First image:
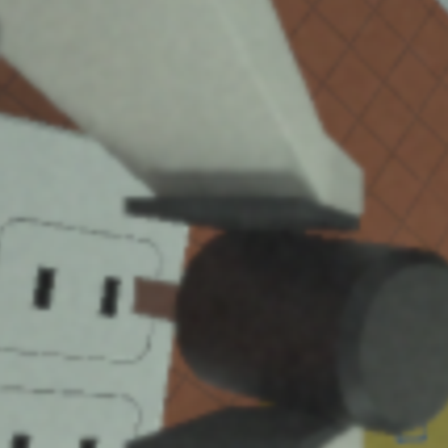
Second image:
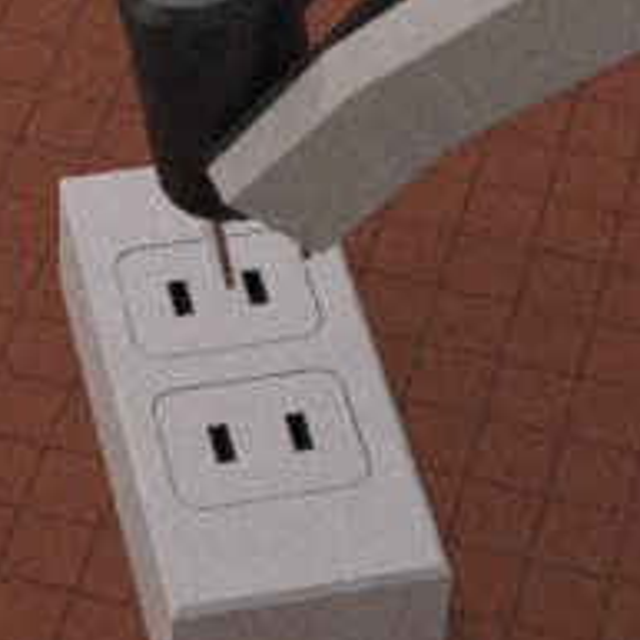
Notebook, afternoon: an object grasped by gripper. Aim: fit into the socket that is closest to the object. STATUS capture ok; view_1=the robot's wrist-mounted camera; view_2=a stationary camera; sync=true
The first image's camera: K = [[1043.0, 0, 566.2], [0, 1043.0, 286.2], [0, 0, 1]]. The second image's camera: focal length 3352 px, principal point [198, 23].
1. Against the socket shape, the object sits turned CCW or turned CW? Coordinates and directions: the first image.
CCW
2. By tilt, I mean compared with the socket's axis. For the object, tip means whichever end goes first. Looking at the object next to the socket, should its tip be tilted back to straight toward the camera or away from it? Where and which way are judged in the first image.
Its tip should be tilted back away from the camera.
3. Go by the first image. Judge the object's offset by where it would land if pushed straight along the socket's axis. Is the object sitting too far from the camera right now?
Yes
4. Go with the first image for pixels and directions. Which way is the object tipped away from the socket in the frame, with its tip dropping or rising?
rising
